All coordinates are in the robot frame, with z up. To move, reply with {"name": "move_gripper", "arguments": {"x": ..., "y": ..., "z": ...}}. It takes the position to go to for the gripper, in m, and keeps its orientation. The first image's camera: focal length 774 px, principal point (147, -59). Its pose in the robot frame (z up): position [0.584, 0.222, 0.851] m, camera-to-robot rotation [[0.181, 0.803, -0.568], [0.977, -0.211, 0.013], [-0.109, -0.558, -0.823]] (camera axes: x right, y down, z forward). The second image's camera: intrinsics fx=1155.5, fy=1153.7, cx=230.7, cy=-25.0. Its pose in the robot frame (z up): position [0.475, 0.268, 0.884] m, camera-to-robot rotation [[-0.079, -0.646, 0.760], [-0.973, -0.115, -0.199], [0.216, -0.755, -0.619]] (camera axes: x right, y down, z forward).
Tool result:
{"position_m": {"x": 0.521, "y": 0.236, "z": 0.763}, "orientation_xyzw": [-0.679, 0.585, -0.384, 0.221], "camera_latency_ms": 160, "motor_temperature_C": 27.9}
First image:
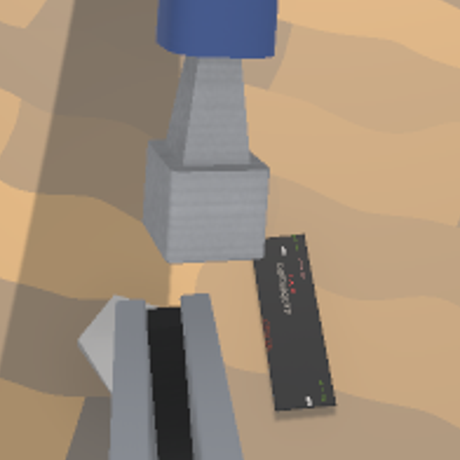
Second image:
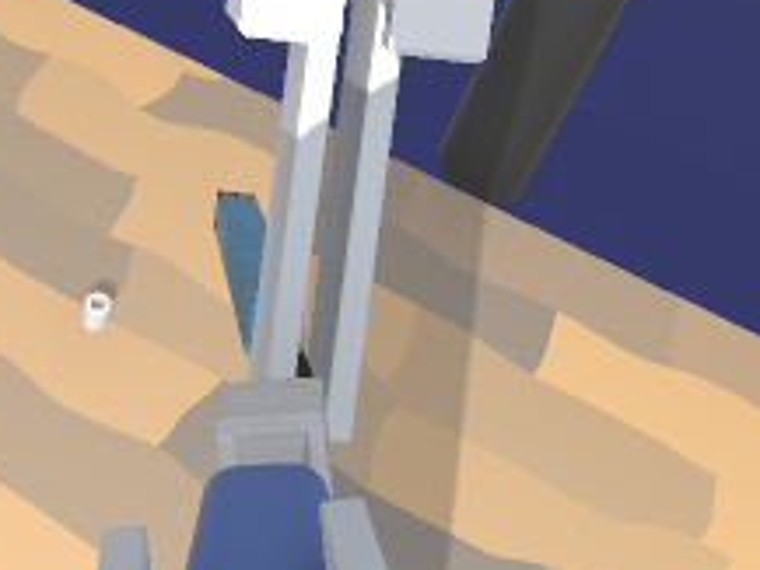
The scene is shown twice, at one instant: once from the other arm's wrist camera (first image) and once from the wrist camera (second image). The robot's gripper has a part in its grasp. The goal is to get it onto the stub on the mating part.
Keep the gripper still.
{"name": "move_gripper", "arguments": {"x": 0.521, "y": 0.236, "z": 0.763}}
